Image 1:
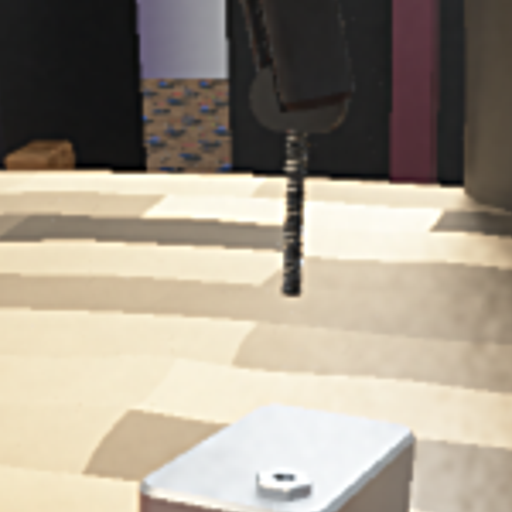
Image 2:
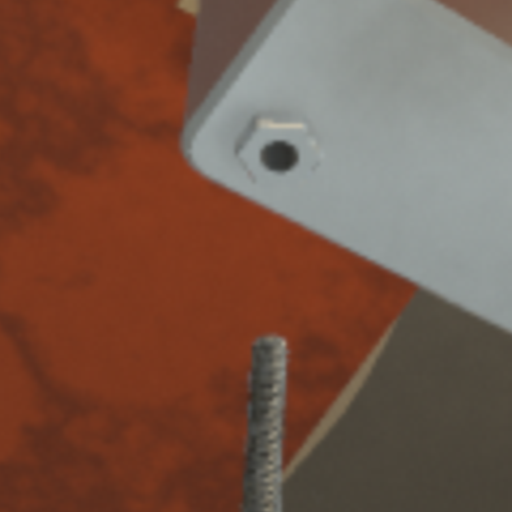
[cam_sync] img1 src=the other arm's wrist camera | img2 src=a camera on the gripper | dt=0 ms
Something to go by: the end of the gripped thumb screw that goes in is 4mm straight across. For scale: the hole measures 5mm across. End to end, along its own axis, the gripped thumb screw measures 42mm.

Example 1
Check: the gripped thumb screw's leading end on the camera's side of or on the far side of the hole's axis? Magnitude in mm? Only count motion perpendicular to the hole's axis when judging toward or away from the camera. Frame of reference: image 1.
Far side, 0.1 mm
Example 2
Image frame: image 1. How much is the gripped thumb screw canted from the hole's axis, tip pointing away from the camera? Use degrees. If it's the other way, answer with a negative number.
0
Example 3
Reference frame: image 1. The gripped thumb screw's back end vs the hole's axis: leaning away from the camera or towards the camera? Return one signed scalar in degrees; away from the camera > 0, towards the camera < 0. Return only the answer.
0
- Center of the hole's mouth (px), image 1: (284, 477)
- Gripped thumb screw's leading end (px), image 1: (291, 295)
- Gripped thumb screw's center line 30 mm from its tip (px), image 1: (298, 129)
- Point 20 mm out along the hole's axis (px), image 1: (288, 374)
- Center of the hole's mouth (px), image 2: (279, 156)
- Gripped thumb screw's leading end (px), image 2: (269, 346)
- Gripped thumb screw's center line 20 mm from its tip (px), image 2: (262, 481)
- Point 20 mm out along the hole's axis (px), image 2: (273, 260)
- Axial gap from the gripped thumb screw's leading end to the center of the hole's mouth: 34.7 mm
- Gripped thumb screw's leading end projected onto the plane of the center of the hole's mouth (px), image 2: (280, 155)
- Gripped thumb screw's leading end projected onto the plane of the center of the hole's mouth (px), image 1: (283, 477)
